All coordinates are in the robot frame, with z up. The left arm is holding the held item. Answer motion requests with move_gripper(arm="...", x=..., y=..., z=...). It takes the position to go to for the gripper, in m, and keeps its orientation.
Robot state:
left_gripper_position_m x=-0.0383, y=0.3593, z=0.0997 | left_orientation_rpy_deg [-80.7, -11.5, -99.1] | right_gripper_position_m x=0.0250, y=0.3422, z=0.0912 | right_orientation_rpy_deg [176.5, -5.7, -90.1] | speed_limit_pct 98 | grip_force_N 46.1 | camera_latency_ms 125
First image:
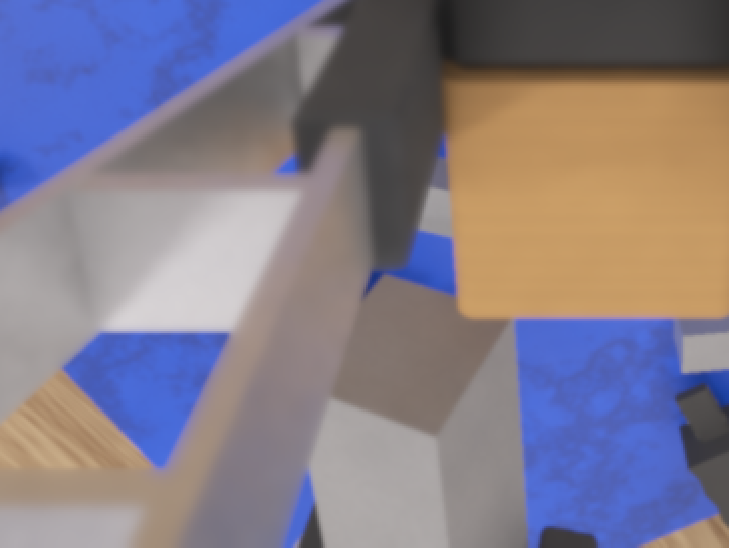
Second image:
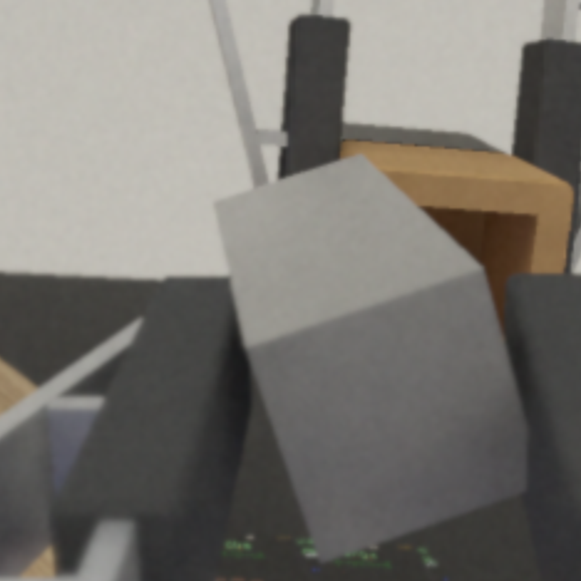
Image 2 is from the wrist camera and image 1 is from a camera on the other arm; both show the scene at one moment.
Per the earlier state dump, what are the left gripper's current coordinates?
x=-0.0383, y=0.3593, z=0.0997
